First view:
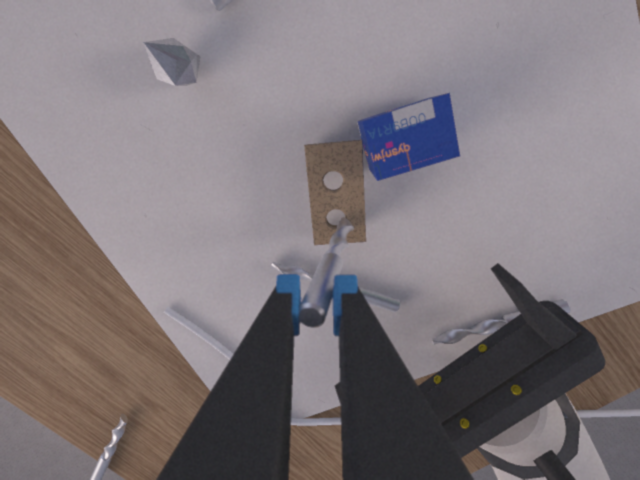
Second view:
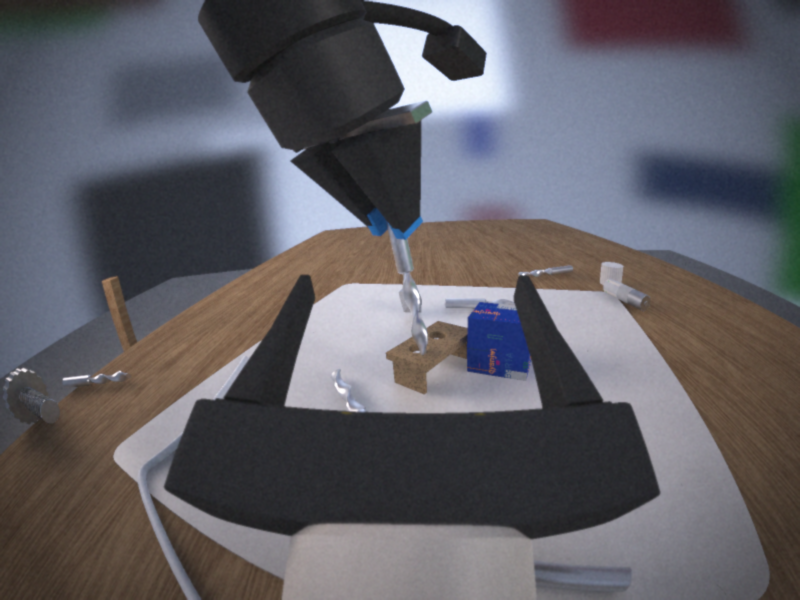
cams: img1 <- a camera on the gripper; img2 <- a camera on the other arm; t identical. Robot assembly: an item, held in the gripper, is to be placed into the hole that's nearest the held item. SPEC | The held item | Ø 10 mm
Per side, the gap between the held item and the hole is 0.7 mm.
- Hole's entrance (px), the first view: (335, 219)
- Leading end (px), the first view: (346, 223)
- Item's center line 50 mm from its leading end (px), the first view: (333, 259)
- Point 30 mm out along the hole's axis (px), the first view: (336, 235)
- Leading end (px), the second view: (423, 351)
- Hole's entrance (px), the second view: (418, 347)
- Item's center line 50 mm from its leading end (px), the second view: (406, 275)
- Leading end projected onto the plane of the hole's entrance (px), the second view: (423, 352)
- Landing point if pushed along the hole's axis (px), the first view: (346, 223)

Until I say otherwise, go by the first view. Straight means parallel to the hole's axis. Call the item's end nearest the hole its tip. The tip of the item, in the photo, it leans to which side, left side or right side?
right

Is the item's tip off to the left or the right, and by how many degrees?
The right, 10°

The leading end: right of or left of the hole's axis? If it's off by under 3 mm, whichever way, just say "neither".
Right

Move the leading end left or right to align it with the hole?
Left

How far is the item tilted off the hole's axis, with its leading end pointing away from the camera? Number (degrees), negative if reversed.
-1

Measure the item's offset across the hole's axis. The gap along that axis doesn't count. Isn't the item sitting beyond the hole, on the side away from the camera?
Yes

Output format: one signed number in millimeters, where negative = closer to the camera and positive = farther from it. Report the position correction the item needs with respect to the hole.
-3.3

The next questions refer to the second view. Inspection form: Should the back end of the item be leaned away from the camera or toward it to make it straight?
The back end should be leaned 5° toward the camera.

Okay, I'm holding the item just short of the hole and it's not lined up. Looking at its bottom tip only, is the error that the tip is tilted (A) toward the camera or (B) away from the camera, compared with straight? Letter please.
A
